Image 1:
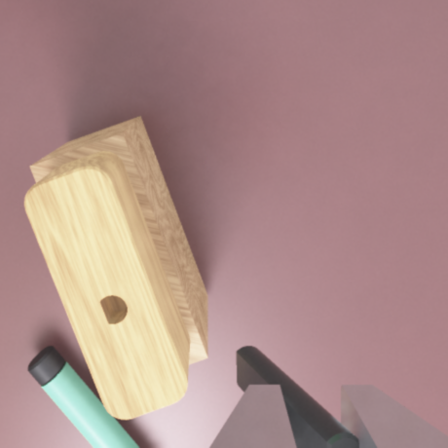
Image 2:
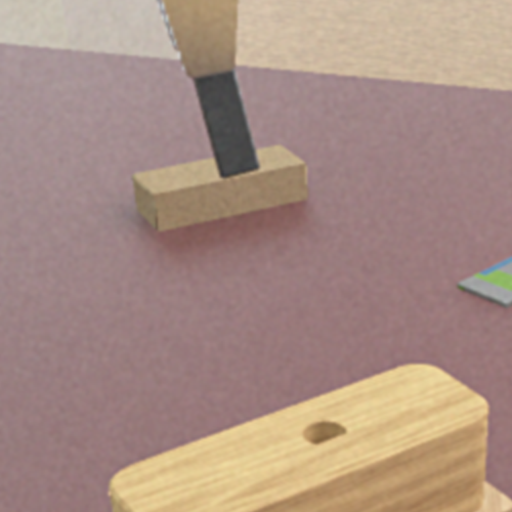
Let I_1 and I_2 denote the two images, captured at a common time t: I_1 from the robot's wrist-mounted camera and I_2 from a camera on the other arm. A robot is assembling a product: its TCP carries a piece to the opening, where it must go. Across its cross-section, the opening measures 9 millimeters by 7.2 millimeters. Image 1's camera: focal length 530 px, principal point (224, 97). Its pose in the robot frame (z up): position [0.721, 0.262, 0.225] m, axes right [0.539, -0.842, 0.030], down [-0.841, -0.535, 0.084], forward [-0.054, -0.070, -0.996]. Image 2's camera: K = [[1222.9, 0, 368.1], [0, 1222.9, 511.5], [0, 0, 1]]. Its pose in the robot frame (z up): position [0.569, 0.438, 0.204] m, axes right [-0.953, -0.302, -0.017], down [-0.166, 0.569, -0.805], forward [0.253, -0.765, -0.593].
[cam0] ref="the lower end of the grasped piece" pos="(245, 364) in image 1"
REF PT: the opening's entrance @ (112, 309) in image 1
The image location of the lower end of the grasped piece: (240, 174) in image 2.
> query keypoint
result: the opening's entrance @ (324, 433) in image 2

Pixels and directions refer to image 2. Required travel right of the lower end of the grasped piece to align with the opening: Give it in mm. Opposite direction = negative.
13.5
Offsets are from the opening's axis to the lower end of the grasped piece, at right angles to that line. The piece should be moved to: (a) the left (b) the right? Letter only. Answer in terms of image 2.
b
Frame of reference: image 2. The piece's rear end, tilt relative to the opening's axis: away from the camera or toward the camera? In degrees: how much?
Away, 18°
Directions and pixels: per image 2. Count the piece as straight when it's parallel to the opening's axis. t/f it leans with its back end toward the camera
false
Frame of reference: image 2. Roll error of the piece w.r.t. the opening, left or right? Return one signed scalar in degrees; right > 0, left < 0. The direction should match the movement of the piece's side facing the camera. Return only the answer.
-20
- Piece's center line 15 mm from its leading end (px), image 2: (220, 98)
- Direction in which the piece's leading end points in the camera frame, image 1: [-0.36, 0.06, 0.93]
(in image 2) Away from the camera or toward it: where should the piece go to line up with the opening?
Toward it
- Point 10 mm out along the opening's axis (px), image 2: (322, 389)
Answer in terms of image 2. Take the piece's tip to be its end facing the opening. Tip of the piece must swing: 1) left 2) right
1
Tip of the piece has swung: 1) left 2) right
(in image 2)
2
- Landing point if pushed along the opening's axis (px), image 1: (236, 285)
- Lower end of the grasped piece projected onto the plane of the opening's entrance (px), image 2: (255, 351)
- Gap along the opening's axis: 40.6 mm
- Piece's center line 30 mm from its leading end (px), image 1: (316, 436)
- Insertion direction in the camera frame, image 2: [0.02, 0.81, 0.59]
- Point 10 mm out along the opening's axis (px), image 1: (105, 327)
